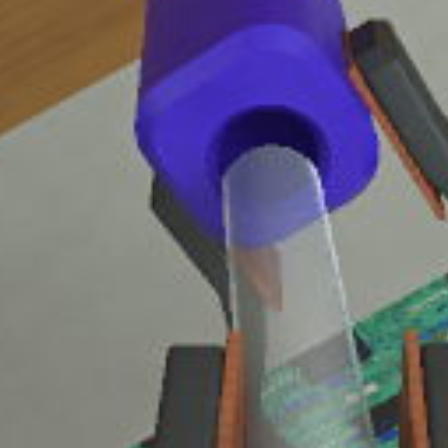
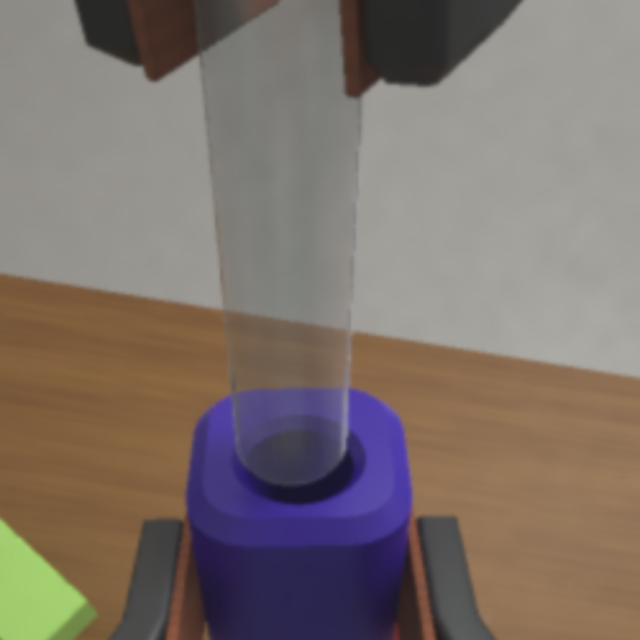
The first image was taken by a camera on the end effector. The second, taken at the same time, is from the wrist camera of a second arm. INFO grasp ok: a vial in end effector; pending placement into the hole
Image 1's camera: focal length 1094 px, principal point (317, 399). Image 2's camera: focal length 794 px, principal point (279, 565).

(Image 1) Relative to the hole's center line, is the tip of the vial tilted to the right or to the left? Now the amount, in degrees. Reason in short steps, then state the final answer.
Tip at (270, 185)
30 mm back along its center line: (293, 337)
If it were straight, that would be at (285, 330)
The difference has a component of 6.6 px to the right
At about 9.81 px/mm, that's 6.6 / 9.81 = 0.7 mm
Its rear end leans asin(0.7 / 30) = 1° that way, so its tip points to the left
So: 1° left
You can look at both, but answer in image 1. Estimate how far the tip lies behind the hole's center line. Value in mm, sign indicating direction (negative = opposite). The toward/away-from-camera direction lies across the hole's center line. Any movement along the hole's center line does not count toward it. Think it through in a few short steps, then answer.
Image 1: tip at (270, 185), hole at (268, 162)
Image 2: tip at (291, 449), hole at (298, 457)
Let g be the gap along the axis, d the offset away from image 1's camera, and s the offset to the right in image 1
s ≈ 0.0 mm
In image 1 it looks 2.8 mm out along the axis: 0.47 g + 0.88 d = 2.8
In image 2 it looks 0.9 mm out along the axis: 0.75 g - 0.58 d - 0.32 s = 0.9
Solving: g = 2.6 mm, d = 1.8 mm
So: 1.8
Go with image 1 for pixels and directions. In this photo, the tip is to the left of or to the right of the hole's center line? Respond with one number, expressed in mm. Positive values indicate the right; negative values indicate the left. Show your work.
Tip at (270, 185), hole at (268, 162)
Gap along the axis ≈ 2.6 mm
Pushed straight in, it lands at (269, 175)
Its miss has a component of 0.1 px to the right
Scale that way ≈ 8.09 px/mm
Offset = 0.1 / 8.09 = 0.0 mm
So: 0.0
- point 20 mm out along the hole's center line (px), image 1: (277, 249)
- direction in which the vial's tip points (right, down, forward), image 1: [-0.11, -0.67, 0.74]
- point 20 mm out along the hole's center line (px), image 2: (296, 299)
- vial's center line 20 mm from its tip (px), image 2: (287, 289)
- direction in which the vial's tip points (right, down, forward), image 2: [0.03, 0.62, 0.78]
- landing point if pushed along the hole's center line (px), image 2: (291, 466)
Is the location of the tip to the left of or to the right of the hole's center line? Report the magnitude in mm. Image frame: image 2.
0.8 mm left
